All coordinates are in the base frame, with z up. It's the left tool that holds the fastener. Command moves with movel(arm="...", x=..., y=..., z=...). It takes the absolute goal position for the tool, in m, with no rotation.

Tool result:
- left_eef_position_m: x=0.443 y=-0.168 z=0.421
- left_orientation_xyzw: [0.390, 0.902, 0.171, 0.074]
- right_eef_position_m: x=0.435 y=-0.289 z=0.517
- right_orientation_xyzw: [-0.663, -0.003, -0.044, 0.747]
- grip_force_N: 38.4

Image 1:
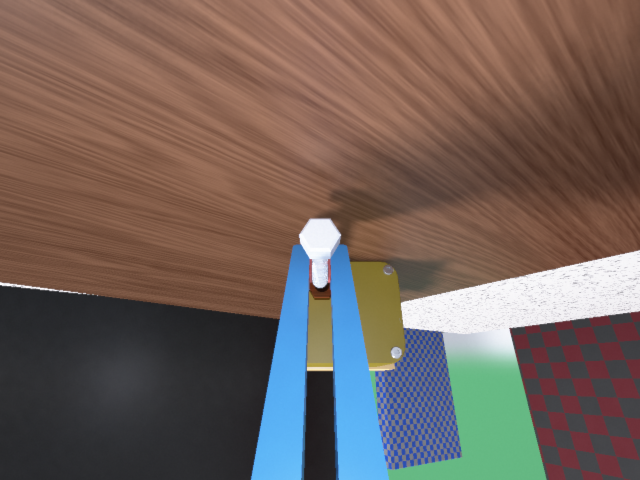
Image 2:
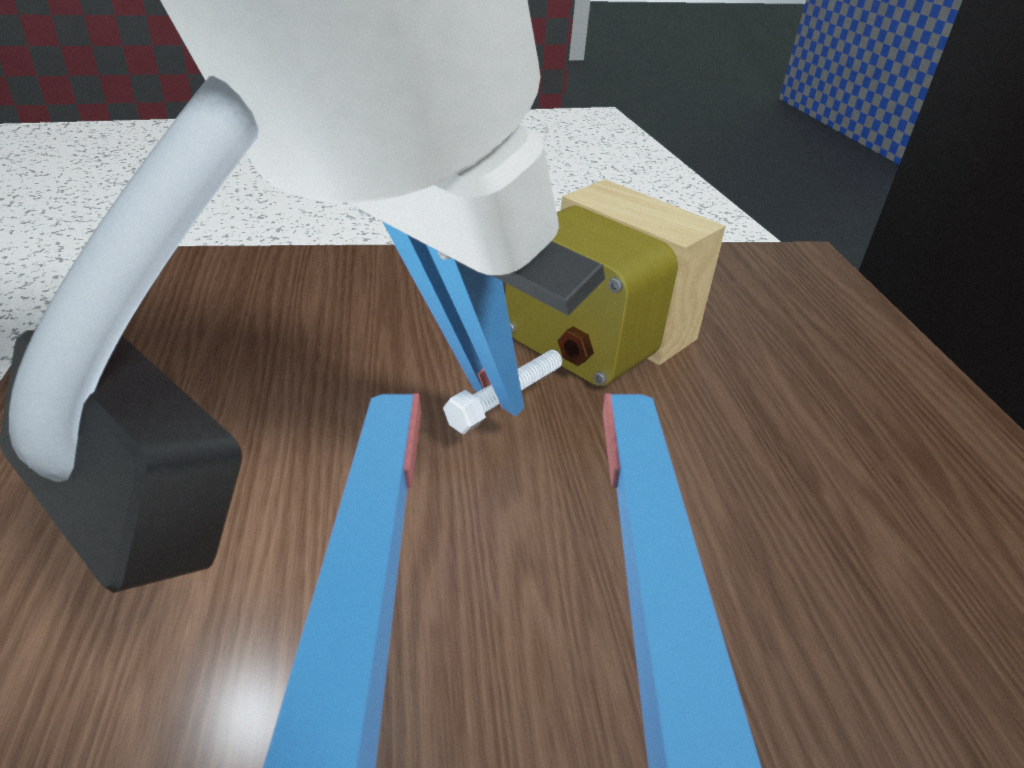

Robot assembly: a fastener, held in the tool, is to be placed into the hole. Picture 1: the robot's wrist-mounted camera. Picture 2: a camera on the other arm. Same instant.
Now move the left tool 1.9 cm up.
movel(arm="left", x=0.443, y=-0.168, z=0.440)
